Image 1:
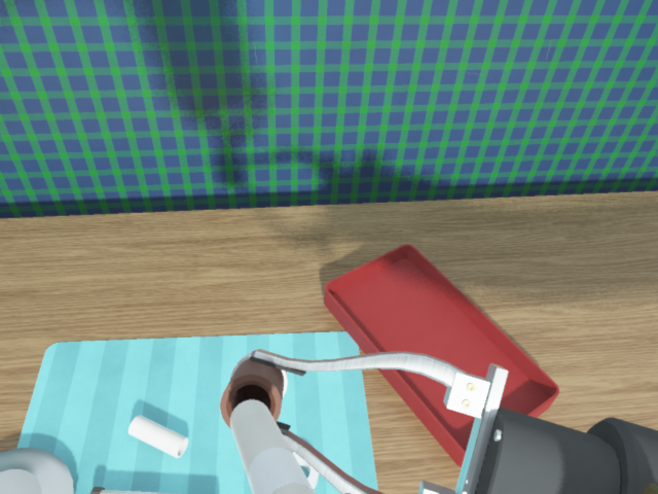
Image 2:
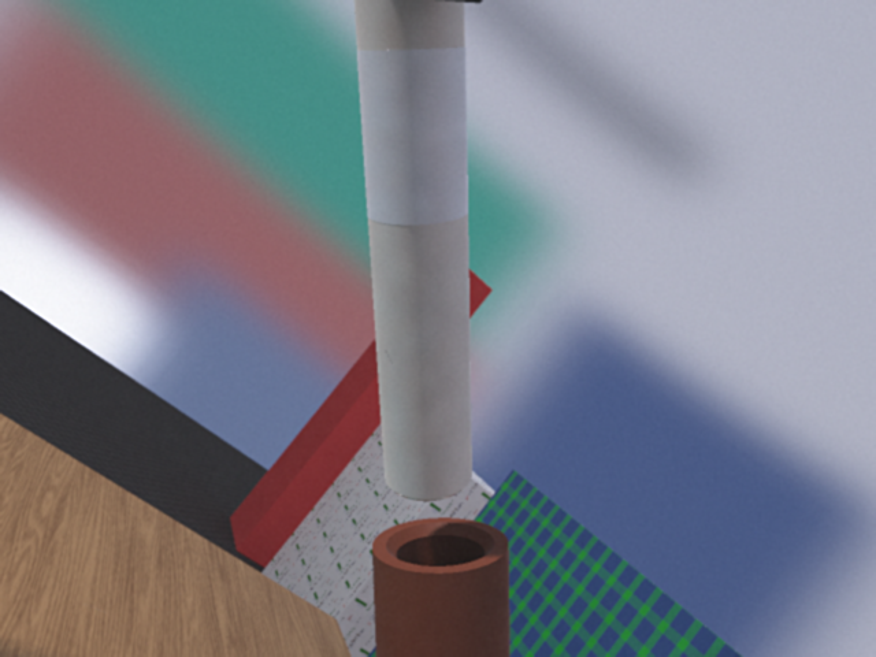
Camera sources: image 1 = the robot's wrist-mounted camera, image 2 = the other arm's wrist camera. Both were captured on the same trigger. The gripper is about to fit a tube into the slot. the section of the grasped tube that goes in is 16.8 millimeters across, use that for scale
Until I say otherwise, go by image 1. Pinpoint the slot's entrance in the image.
(250, 405)
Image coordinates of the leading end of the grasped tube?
(250, 419)
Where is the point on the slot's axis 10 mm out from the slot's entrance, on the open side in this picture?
(248, 411)
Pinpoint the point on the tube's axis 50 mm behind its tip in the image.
(272, 470)
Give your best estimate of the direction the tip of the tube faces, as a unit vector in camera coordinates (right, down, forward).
[-0.28, -0.05, 0.96]
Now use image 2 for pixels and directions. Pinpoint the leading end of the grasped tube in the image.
(428, 478)
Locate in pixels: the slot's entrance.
(440, 542)
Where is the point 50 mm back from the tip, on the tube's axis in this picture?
(418, 224)
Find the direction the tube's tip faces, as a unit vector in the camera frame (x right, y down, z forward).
[0.03, 0.93, 0.36]
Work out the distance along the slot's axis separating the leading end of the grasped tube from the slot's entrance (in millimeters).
14 mm
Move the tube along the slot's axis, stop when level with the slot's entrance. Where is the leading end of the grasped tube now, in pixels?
(430, 546)
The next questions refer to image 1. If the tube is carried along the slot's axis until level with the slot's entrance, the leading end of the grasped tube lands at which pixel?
(252, 410)
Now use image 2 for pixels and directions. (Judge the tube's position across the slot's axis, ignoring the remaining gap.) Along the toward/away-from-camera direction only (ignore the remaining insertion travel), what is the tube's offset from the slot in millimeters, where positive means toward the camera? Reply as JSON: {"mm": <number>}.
{"mm": 1}
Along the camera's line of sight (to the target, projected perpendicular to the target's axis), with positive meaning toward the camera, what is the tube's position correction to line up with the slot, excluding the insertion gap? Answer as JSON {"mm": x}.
{"mm": -1}
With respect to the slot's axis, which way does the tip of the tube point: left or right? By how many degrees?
Right, 1°
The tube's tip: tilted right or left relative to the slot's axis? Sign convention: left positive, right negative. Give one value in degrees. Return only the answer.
-1
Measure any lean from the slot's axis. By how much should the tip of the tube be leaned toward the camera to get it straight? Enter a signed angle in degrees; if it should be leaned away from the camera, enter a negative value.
14°
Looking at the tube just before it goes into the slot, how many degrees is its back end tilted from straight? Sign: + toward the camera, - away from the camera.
+14°
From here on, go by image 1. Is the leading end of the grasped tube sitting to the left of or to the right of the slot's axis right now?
Right
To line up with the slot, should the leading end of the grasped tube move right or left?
Left
